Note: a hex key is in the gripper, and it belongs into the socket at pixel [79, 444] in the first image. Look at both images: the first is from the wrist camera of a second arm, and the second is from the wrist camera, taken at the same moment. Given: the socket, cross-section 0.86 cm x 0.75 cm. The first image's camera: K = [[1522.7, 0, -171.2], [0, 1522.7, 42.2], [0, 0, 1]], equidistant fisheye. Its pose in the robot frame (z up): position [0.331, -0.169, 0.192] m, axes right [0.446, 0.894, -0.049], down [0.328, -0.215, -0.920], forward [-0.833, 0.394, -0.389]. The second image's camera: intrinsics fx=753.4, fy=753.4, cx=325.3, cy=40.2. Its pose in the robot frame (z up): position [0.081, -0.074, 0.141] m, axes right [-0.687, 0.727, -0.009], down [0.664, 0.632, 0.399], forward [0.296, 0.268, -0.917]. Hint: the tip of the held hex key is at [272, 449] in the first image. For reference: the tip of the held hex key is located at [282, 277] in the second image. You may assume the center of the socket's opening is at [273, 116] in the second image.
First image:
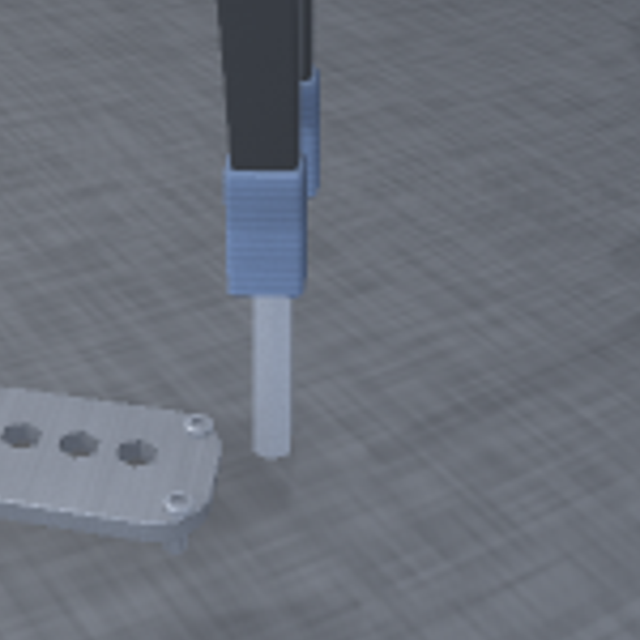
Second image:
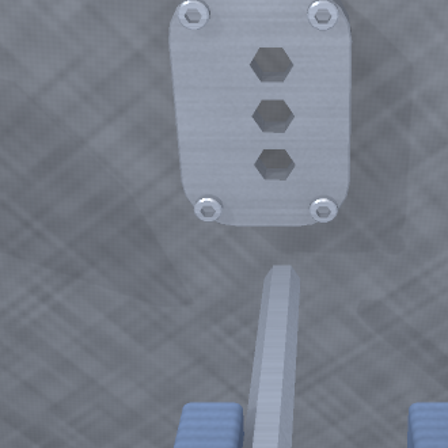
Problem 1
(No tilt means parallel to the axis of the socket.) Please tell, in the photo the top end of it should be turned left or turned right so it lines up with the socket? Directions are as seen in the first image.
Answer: right
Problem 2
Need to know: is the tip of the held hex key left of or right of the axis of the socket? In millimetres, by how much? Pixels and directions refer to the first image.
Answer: 37 mm right
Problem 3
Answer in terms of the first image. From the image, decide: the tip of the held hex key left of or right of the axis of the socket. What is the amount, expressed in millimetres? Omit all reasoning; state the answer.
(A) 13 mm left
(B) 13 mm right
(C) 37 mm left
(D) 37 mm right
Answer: D
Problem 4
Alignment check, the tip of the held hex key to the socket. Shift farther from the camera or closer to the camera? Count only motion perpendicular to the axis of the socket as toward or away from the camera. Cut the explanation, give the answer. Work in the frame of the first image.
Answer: Farther
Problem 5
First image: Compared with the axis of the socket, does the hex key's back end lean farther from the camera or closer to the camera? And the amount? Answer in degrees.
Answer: 1.1° farther
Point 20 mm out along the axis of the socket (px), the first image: [83, 359]
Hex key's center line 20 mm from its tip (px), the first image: [272, 360]
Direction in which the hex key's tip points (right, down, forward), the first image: [0.14, 0.93, 0.35]
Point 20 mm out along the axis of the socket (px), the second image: [264, 172]
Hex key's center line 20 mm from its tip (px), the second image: [276, 341]
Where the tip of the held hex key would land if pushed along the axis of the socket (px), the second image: [283, 263]
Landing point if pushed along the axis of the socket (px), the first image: [269, 467]
